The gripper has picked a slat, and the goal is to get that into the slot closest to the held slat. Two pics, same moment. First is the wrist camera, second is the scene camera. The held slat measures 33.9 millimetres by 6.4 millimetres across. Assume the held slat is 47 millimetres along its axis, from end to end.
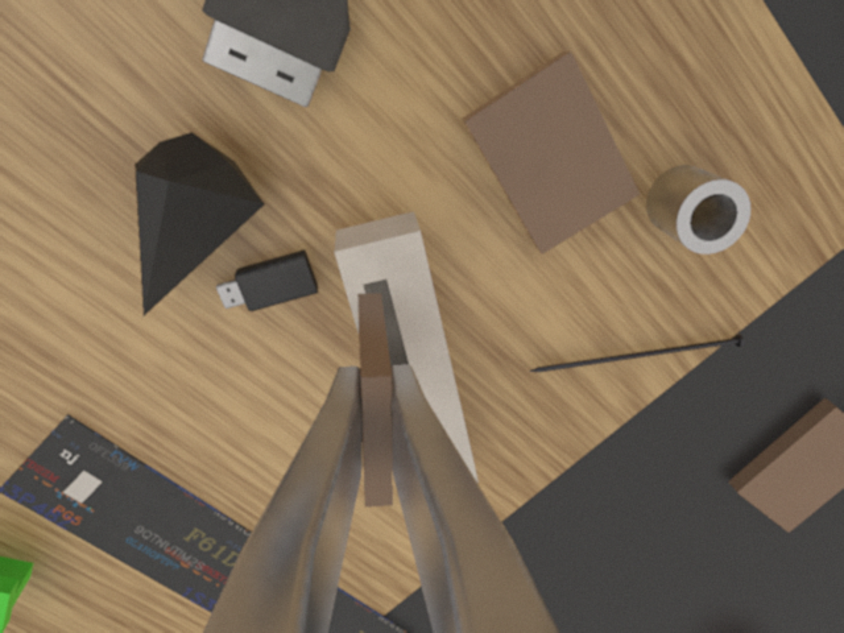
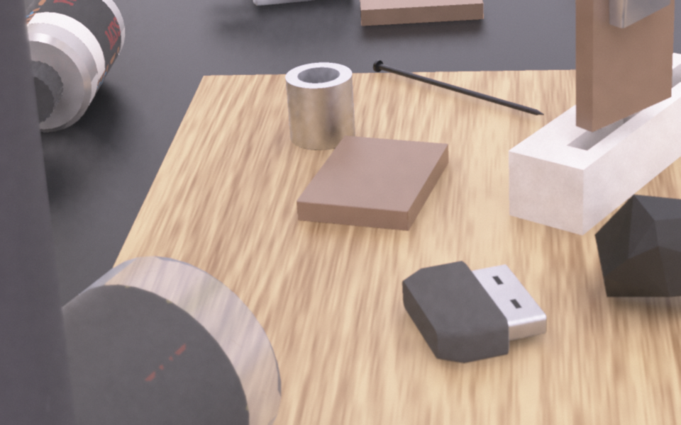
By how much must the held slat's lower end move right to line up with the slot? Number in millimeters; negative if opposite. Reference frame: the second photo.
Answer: -5
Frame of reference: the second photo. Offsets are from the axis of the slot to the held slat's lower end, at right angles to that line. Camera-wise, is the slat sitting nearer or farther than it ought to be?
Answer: nearer
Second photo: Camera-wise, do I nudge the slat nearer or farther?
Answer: farther
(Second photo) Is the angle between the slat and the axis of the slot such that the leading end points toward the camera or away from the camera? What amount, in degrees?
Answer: 0°
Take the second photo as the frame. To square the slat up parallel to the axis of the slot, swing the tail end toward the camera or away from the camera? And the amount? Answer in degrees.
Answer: 0°
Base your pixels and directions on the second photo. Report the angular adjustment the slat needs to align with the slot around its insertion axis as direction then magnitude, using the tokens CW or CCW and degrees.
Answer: CCW 13
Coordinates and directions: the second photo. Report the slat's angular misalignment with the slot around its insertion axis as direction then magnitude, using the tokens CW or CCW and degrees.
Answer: CW 13
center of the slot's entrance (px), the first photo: [389, 334]
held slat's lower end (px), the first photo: [370, 348]
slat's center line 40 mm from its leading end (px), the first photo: [376, 426]
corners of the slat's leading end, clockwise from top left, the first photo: [357, 293], [381, 292], [382, 399], [360, 400]
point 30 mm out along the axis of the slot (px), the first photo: [395, 386]
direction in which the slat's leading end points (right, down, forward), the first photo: [-0.11, -0.40, 0.91]
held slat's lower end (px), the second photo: [624, 111]
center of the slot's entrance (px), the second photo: [606, 126]
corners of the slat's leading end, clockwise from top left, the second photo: [575, 126], [654, 92], [671, 97], [592, 132]
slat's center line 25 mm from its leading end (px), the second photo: [625, 30]
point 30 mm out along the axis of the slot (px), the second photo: [608, 30]
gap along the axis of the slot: 6 mm
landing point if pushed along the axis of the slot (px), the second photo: [623, 130]
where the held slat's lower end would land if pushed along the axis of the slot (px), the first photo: [370, 339]
